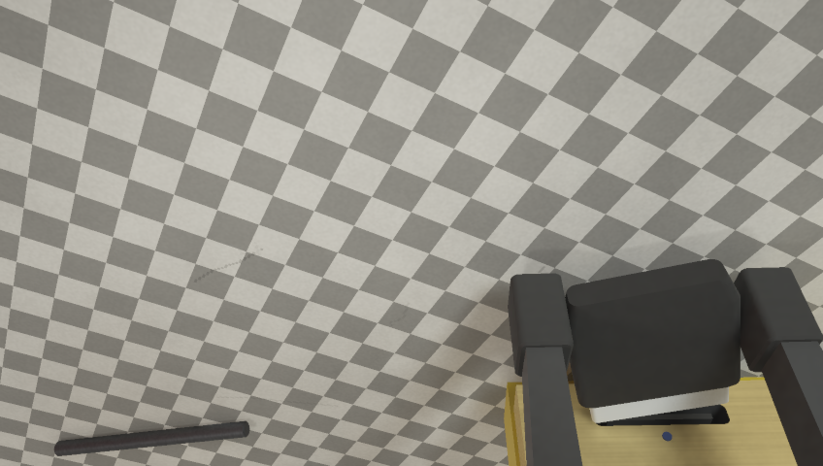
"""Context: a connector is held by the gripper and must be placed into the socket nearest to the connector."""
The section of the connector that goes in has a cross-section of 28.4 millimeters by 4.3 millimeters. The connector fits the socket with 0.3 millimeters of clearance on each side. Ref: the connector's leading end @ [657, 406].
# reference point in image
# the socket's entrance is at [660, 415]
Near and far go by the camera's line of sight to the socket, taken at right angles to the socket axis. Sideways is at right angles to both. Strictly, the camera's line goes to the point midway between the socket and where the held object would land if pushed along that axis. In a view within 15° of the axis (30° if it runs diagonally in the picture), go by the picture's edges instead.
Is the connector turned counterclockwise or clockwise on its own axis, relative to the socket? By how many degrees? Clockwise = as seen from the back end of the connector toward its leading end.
0°
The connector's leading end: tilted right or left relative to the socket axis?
right
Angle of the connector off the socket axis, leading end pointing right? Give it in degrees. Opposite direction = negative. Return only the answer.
15
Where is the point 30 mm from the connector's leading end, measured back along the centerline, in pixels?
[646, 304]
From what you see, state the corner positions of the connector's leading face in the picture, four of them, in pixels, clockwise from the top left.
[589, 408], [723, 387], [730, 403], [593, 424]
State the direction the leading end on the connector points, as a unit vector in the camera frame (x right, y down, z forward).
[0.28, 0.79, 0.55]
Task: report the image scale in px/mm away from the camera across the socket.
3.7
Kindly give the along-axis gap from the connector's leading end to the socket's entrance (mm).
4 mm
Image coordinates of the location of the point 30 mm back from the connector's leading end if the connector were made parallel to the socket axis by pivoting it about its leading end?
[691, 316]
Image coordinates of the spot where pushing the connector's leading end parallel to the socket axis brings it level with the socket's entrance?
[654, 415]
